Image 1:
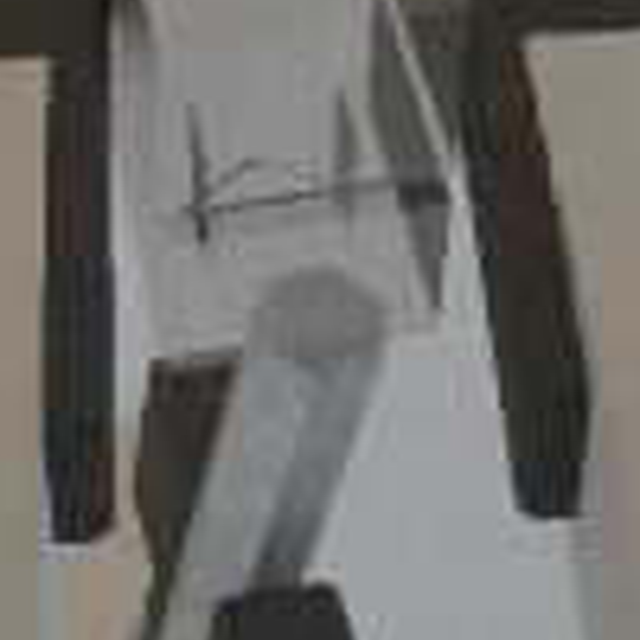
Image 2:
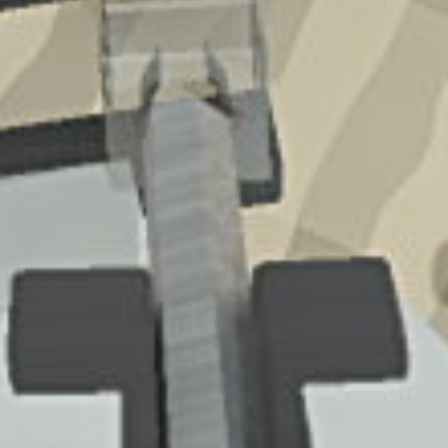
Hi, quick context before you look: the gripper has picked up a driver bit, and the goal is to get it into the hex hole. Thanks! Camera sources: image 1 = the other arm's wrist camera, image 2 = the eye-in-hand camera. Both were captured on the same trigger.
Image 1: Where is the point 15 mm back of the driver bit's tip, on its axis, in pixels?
[272, 472]

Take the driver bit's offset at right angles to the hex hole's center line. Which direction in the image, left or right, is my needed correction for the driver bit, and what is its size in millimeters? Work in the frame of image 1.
Left, 2.8 mm

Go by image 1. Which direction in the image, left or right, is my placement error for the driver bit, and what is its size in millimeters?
Right, 2.8 mm

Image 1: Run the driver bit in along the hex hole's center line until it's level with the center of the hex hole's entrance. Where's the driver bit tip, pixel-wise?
[329, 231]

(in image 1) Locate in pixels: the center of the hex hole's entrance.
[270, 237]

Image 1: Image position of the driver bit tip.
[324, 314]

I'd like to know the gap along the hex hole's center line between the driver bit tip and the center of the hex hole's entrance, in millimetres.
7.0 mm

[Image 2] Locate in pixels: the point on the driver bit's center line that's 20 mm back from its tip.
[199, 288]

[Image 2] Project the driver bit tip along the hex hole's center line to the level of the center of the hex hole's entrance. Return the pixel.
[182, 92]

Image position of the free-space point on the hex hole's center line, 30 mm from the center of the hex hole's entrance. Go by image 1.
[261, 546]

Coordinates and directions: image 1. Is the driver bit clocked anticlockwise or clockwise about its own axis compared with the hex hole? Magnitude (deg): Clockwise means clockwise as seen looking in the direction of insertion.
anticlockwise, 16.6°

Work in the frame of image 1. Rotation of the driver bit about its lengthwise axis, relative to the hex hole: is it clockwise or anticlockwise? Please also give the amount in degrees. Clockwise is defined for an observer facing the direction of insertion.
anticlockwise, 16.6°

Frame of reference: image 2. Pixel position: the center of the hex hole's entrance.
[186, 121]

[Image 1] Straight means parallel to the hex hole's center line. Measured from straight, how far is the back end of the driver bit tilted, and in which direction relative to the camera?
1.8°, toward the camera

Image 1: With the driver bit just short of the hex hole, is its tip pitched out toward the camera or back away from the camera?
Back away from the camera

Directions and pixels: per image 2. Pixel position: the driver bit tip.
[185, 128]

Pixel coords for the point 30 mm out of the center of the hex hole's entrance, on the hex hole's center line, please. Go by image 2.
[201, 310]
